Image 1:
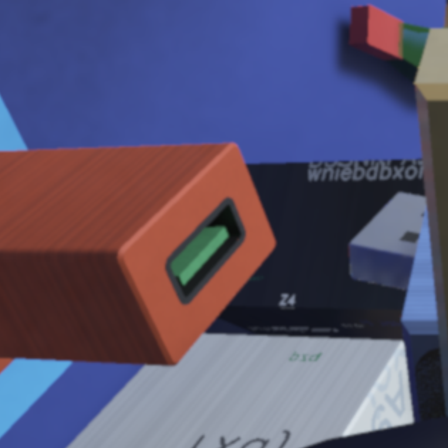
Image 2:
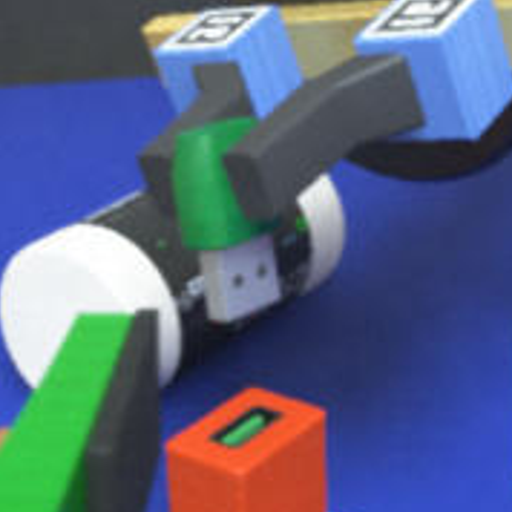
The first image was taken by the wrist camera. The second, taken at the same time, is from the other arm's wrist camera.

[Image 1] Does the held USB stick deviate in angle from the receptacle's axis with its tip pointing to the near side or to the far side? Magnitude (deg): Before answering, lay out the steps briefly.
If it were straight, the held USB stick would be seen about 61° from end-on
It's seen about 65° from end-on
Its tail end leans 65 - 61 = 4° to the far side, so its tip points to the near side
Answer: 4° to the near side
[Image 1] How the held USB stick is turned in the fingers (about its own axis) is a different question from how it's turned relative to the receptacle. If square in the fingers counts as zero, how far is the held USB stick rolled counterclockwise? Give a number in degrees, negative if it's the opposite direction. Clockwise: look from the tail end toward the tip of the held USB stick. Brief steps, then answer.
Across its tip, its midline runs from [373, 215] to [376, 250]
Square in the fingers, that would run from [372, 217] to [377, 249]
So it's rolled about 6° clockwise
Answer: -6
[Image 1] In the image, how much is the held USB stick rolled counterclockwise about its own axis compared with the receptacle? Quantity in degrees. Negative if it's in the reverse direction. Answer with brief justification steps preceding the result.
Across its tip, its midline runs from [373, 215] to [376, 250]
Matched to the receptacle, that would run from [372, 217] to [377, 249]
So it's rolled about 6° clockwise
Answer: -6
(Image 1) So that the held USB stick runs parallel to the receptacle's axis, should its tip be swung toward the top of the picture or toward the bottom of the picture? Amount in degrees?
10° down
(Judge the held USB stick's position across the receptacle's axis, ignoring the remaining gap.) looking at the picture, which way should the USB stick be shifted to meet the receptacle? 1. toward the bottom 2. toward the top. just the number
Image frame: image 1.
1
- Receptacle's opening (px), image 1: [207, 249]
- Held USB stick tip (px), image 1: [375, 233]
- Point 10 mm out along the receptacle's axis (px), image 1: [281, 249]
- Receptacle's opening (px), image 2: [246, 426]
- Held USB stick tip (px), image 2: [245, 309]
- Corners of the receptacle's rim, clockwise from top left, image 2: [211, 438], [257, 407], [280, 414], [234, 446]
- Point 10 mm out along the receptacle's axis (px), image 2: [244, 372]
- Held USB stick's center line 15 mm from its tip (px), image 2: [230, 218]
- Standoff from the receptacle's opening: 22.1 mm
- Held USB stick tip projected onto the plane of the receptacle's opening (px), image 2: [250, 431]
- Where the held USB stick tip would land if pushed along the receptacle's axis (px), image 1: [207, 233]
